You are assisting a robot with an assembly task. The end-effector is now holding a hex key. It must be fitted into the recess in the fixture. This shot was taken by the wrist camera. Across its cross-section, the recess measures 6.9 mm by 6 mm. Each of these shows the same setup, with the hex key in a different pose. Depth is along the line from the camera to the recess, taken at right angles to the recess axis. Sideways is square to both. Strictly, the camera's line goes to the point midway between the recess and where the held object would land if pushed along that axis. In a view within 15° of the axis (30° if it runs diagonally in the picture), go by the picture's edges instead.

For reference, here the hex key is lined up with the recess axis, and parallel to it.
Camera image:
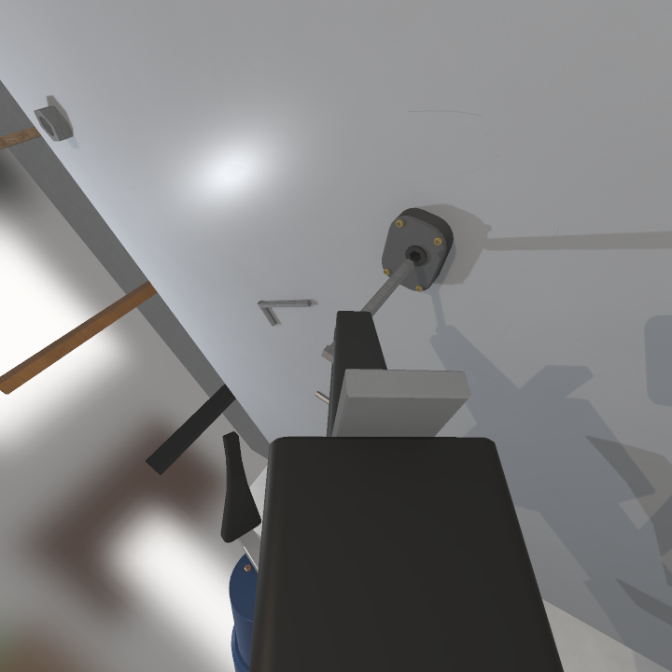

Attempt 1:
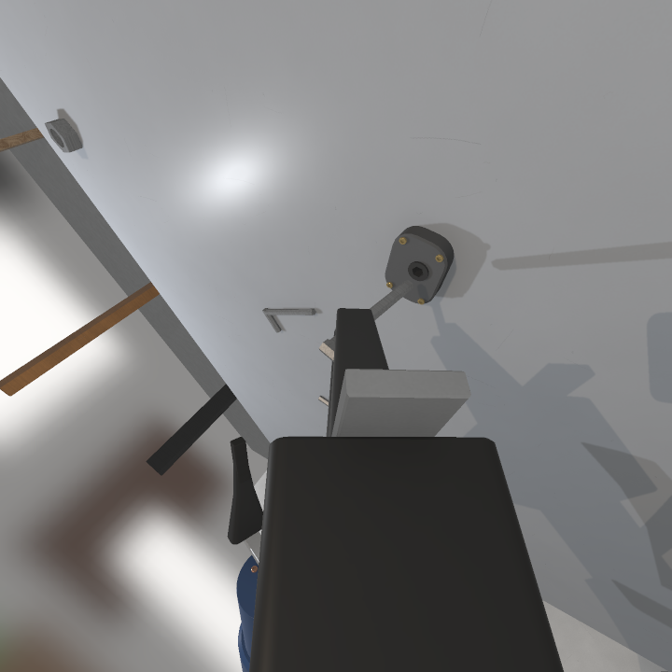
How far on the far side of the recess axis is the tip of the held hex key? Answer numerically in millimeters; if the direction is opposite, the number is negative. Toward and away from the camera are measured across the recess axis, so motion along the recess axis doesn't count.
+2
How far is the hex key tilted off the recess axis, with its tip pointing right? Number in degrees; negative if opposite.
+7.0
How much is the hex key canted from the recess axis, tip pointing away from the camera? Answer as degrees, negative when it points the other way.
+10.4
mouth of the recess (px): [417, 272]
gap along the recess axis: 10 mm

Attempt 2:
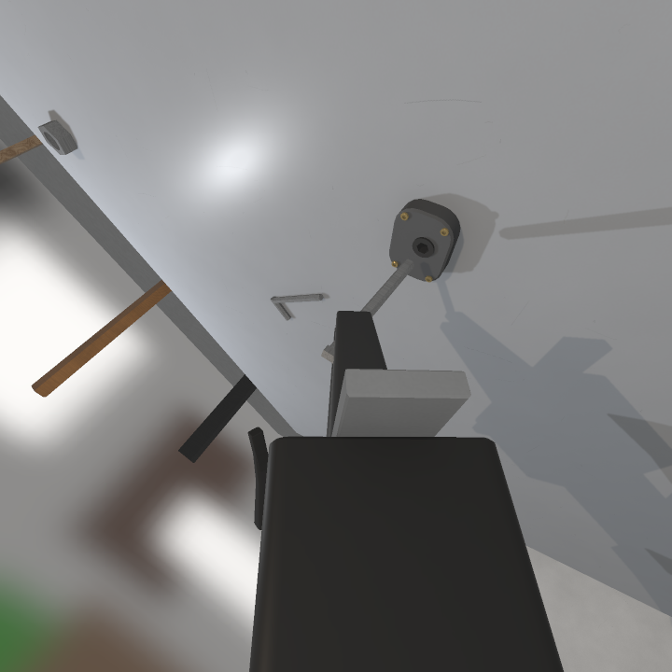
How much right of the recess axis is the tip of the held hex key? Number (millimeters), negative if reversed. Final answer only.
-1
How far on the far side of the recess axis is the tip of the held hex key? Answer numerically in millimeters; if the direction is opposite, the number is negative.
+3
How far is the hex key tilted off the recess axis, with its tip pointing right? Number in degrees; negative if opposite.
+3.2
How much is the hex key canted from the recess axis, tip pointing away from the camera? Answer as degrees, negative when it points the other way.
+4.4
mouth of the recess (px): [422, 248]
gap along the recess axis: 11 mm

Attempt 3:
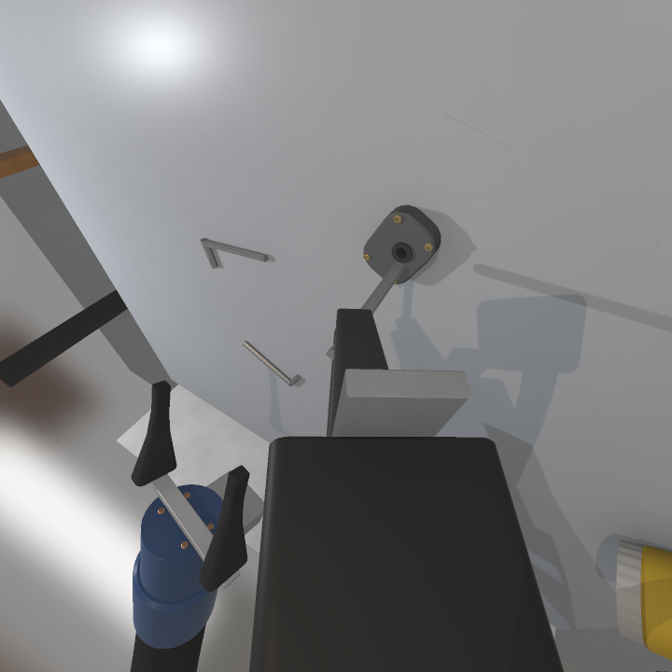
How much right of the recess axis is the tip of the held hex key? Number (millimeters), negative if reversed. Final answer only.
+3
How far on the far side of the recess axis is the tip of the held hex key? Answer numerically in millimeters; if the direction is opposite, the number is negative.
+1
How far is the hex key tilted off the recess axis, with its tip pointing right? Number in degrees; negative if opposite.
-2.0
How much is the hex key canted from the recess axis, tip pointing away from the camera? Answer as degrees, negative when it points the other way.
+3.8
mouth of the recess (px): [401, 253]
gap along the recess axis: 9 mm

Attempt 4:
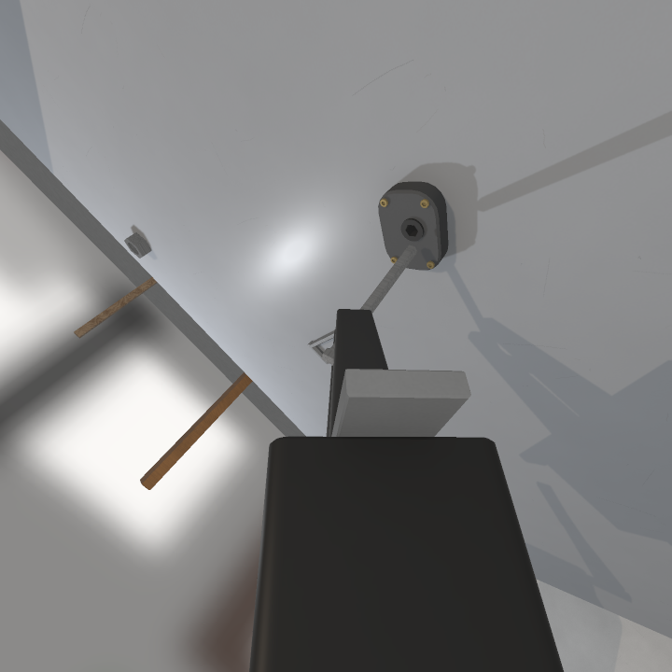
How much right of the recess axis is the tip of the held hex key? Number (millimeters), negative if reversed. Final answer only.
+6
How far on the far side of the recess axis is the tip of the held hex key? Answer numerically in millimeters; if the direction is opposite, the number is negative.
+3
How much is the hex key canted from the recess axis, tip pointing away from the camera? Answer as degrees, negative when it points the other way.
-5.9
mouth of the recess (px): [411, 230]
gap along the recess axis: 6 mm

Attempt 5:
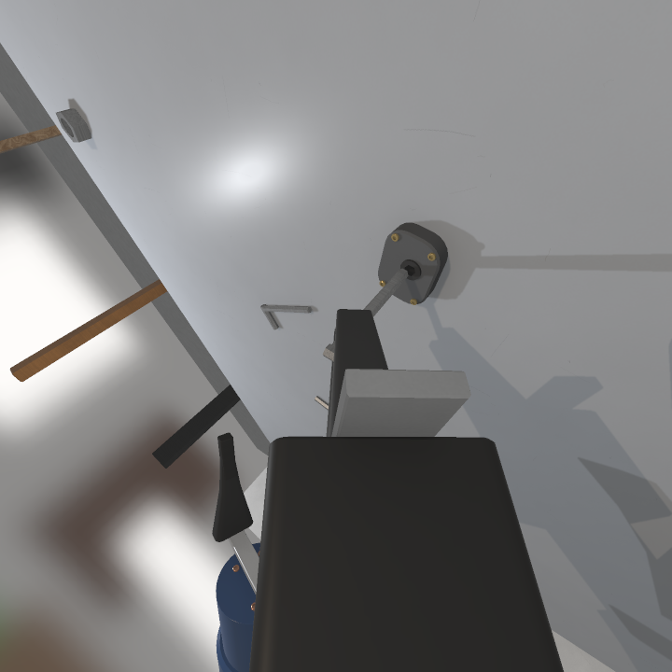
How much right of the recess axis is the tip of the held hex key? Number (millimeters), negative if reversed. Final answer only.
-2
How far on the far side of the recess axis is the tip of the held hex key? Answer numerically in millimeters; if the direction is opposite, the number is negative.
+2
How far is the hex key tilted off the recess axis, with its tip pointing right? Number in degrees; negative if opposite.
-2.2
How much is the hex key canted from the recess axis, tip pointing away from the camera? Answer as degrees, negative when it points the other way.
+7.8
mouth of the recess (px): [409, 270]
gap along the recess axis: 2 mm

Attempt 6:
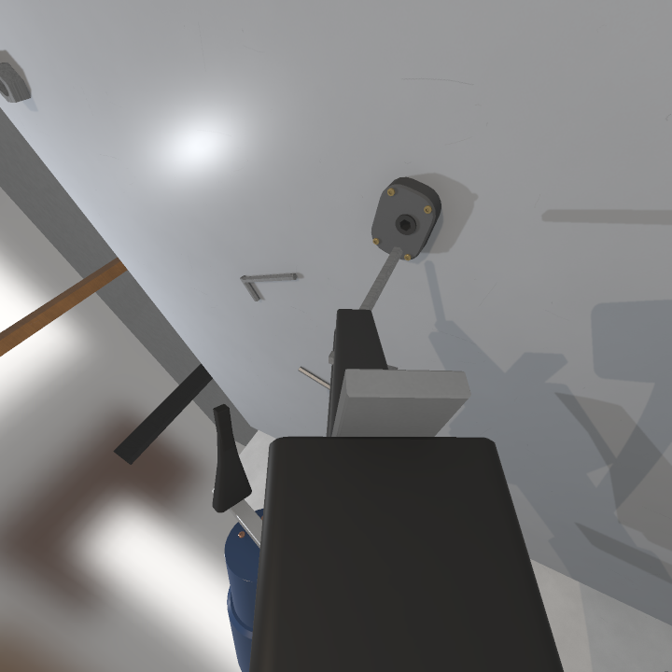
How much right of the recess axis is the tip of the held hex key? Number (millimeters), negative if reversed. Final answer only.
+5
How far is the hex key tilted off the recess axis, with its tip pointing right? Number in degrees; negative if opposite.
-6.1
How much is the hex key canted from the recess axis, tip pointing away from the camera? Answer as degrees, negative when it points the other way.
-2.6
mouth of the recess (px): [405, 225]
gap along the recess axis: 21 mm

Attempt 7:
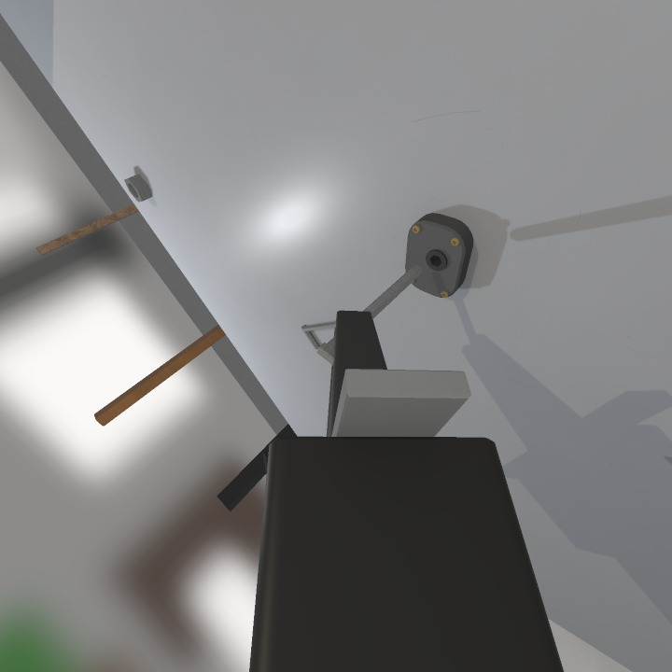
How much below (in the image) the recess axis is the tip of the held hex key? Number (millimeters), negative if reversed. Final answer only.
-3
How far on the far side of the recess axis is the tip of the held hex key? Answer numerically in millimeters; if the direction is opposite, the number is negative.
+2
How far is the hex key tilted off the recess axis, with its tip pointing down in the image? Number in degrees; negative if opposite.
+0.9
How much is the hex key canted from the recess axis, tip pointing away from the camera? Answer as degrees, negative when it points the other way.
+1.5
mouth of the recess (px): [435, 260]
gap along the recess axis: 11 mm
